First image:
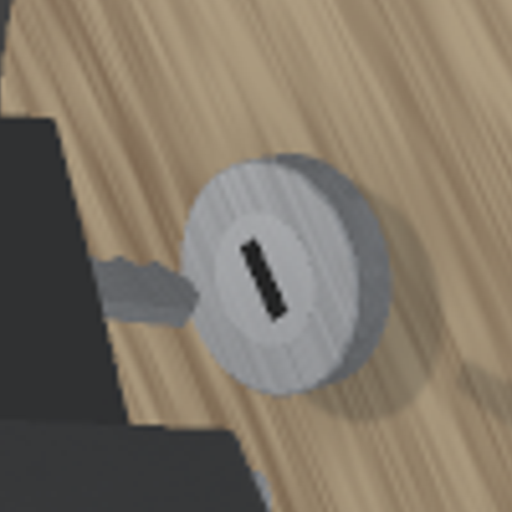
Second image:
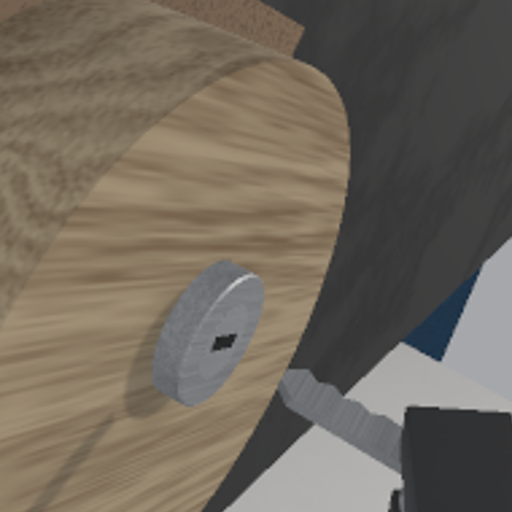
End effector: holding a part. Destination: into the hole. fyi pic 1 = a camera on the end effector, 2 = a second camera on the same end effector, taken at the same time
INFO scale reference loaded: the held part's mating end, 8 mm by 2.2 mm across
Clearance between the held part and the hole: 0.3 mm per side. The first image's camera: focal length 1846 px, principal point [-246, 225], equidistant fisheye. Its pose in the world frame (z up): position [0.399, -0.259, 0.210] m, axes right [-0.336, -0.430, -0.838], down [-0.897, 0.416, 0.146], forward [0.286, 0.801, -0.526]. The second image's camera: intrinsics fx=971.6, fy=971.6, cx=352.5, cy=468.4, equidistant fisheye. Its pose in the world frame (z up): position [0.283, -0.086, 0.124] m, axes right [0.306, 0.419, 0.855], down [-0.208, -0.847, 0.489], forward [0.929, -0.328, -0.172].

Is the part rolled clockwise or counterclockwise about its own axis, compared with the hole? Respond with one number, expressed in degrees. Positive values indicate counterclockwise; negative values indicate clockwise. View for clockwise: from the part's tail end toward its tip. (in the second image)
+27
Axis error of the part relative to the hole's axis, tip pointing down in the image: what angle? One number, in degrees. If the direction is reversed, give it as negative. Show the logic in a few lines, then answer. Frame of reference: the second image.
Tip at [281, 378]
20 mm back along its center line: [385, 440]
If it were straight, that would be at [386, 436]
The difference has a component of 3.7 px down in the image
At about 6.14 px/mm, that's 3.7 / 6.14 = 0.6 mm
Its tail end leans asin(0.6 / 20) = 2° that way, so its tip points up in the image
Final answer: -2
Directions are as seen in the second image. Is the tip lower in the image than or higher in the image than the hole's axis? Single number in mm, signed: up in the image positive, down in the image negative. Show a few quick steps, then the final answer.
Tip at [281, 378], hole at [224, 342]
Gap along the axis ≈ 11.8 mm
Pushed straight in, it lands at [223, 345]
Its miss has a component of 3.2 px down in the image
Scale that way ≈ 5.97 px/mm
Offset = 3.2 / 5.97 = 0.5 mm
Final answer: -0.5
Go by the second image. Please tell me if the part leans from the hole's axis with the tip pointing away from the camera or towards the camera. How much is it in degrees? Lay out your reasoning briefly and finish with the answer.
If it were straight, the part would be seen about 74° from end-on
It's seen about 88° from end-on
Its tail end leans 88 - 74 = 14° away from the camera, so its tip points towards the camera
Final answer: towards, 14°
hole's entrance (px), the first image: [264, 279]
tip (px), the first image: [189, 295]
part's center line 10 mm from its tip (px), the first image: [117, 286]
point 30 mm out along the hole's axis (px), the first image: [51, 332]
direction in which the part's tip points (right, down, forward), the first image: [0.85, 0.11, 0.52]
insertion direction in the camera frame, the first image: [0.84, -0.15, 0.53]
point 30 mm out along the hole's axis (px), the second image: [378, 428]
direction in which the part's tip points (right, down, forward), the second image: [-0.86, -0.51, -0.08]
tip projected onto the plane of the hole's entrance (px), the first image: [267, 275]
